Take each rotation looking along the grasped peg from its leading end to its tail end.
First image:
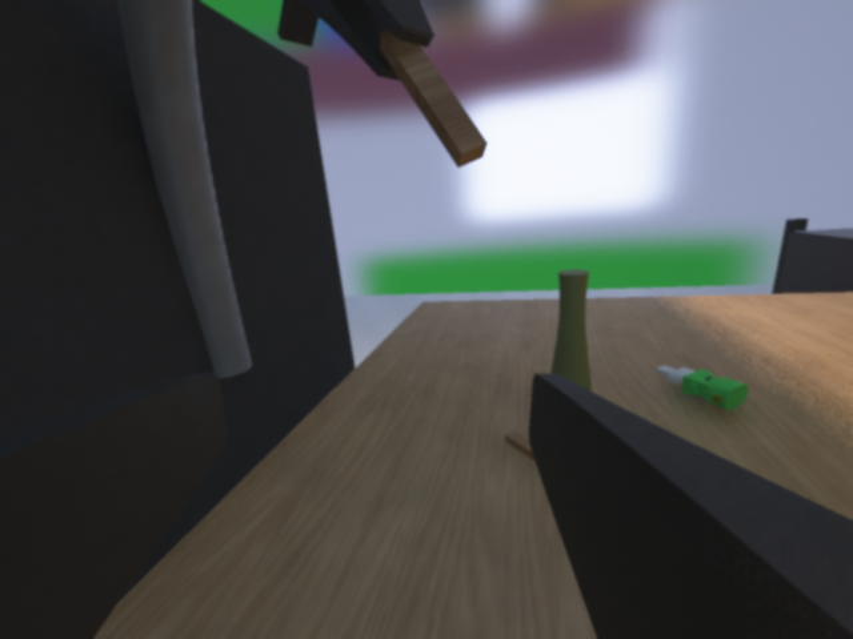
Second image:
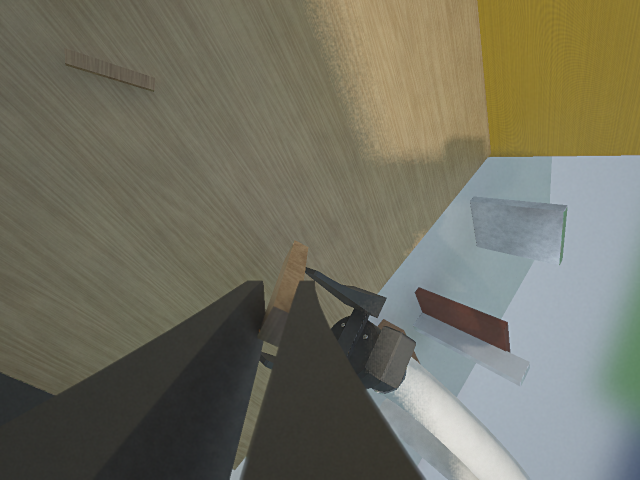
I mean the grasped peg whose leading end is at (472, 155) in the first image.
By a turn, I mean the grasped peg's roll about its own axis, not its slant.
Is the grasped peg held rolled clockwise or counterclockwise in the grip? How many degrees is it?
Counterclockwise, 28.1°
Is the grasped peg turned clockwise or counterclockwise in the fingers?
Counterclockwise
